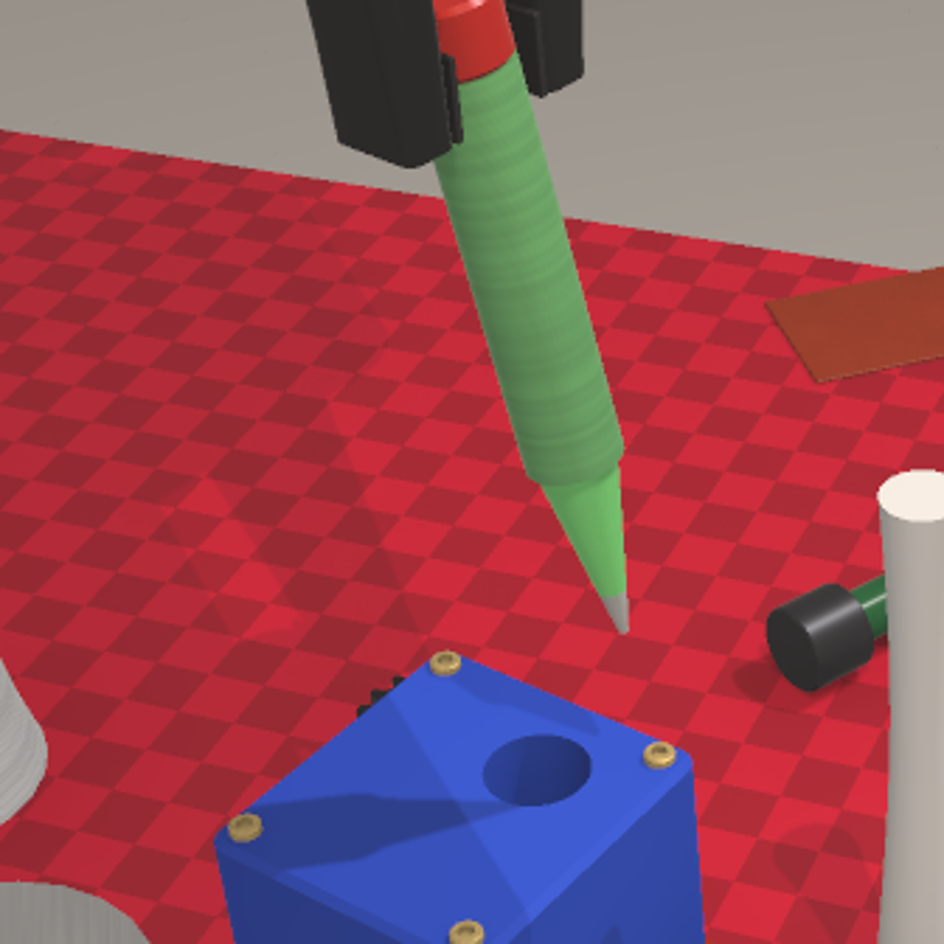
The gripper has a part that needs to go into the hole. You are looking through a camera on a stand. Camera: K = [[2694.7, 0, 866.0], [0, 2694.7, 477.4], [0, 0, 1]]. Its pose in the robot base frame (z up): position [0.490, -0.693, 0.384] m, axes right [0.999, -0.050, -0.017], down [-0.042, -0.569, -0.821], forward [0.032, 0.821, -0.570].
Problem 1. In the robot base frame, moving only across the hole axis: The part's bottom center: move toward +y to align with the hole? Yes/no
Yes
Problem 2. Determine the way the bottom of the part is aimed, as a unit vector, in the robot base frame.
[0.16, -0.04, -0.99]
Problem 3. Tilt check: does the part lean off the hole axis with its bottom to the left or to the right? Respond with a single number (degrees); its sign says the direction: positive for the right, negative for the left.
9
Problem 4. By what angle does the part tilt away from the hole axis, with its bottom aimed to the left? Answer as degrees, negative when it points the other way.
-9
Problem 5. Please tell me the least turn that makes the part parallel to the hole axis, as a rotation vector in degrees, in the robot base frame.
[2, 9, 0]
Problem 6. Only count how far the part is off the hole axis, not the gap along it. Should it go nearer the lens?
No
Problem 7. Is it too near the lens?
Yes
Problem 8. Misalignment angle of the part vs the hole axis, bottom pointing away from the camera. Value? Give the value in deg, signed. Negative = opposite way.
-3
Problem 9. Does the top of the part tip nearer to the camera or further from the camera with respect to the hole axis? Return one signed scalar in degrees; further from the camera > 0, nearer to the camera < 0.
3
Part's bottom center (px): (624, 630)
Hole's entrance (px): (537, 769)
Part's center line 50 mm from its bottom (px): (554, 387)
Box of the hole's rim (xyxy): [482, 734, 591, 806]
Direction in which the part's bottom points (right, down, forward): [0.18, 0.83, 0.53]
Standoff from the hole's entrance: 34.5 mm
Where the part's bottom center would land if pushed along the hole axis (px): (637, 781)
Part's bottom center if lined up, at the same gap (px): (520, 620)
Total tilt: 10°
